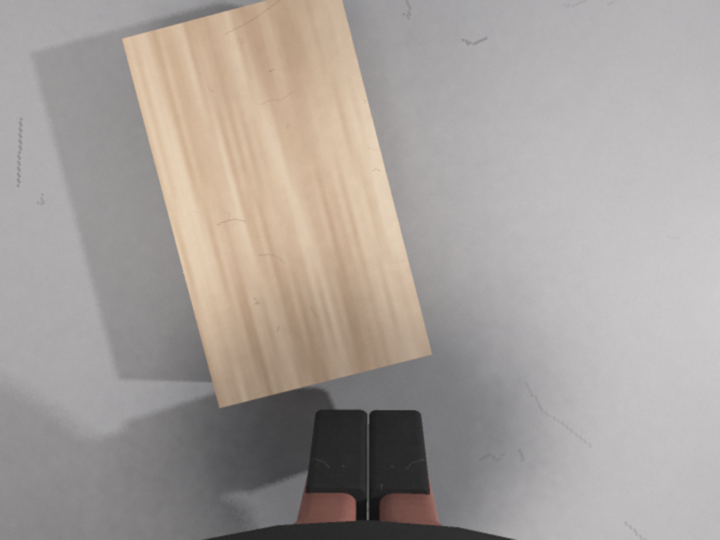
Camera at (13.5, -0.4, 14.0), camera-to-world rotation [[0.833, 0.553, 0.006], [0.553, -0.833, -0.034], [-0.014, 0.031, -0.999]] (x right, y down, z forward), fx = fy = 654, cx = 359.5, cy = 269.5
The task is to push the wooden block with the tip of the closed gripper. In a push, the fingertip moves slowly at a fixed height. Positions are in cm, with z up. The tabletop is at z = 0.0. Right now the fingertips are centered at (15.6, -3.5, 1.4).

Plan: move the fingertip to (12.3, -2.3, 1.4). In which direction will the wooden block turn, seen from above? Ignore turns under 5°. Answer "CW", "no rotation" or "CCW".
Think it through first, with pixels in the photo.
The push goes from (368, 441) to (262, 297).
In the photo, it goes mostly up.
The center of mass is at (285, 201).
The push's line passes left of the center of mass.
Pushing up, left of the center of mass, turns it clockwise.
Answer: CW
